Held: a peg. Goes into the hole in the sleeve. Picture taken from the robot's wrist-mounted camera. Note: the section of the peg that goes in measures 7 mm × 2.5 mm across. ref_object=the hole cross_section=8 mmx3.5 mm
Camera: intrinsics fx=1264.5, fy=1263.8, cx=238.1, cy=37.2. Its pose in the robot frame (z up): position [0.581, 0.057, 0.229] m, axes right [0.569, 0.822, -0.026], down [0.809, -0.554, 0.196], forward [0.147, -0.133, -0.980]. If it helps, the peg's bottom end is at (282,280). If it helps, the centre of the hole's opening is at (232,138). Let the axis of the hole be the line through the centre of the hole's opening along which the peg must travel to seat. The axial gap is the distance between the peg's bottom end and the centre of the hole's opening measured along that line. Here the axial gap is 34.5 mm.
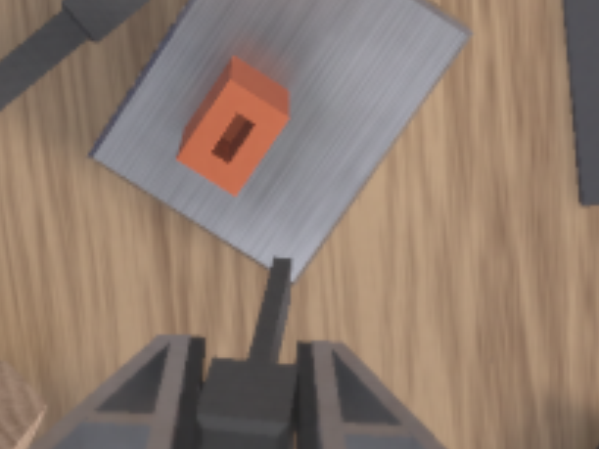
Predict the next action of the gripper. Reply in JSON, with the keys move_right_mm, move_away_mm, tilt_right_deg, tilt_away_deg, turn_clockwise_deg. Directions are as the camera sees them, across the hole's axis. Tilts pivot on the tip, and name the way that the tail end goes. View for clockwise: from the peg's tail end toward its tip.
{"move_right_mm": -8.2, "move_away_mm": -10.0, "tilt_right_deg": 6, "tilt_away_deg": -3, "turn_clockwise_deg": 31}
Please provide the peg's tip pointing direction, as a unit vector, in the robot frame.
[0.02, 0.12, -0.99]
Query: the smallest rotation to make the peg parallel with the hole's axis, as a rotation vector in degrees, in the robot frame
[-7, 1, 0]
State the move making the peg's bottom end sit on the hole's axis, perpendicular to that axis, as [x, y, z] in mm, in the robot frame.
[-12.9, -0.6, 0.0]
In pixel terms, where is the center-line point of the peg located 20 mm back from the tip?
(265,350)
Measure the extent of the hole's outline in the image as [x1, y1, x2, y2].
[210, 113, 255, 164]
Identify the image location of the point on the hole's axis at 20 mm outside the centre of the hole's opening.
(228,176)
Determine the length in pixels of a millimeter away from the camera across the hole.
5.9
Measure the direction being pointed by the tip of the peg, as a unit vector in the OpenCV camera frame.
[0.13, -0.25, 0.96]
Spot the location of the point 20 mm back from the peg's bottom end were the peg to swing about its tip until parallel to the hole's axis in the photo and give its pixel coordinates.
(283,343)
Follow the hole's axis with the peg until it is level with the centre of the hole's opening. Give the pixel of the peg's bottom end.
(280,199)
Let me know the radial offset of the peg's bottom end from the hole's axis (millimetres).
13
